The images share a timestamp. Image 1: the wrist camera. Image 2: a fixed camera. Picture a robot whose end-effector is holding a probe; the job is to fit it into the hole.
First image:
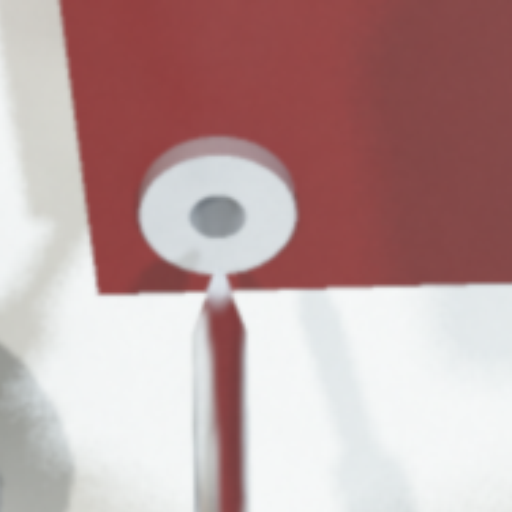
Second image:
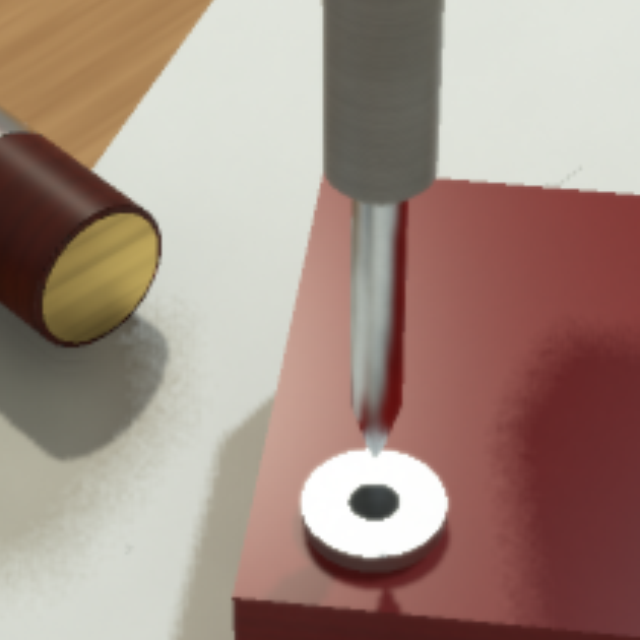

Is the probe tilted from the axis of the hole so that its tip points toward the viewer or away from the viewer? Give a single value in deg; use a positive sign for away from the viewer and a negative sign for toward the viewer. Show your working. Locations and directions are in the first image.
If it were straight, the probe would be seen about 46° from end-on
It's seen about 46° from end-on
Its rear end leans 46 - 46 = 0°
Answer: 0
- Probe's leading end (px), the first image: (219, 271)
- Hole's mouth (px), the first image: (217, 217)
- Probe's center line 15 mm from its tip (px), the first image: (220, 397)
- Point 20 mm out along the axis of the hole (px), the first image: (220, 381)
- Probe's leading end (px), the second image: (375, 456)
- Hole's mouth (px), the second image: (374, 501)
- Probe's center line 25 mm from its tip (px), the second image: (378, 269)
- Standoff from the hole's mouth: 6.8 mm
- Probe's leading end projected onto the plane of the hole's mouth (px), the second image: (374, 502)
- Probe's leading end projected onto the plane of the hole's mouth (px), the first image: (218, 217)
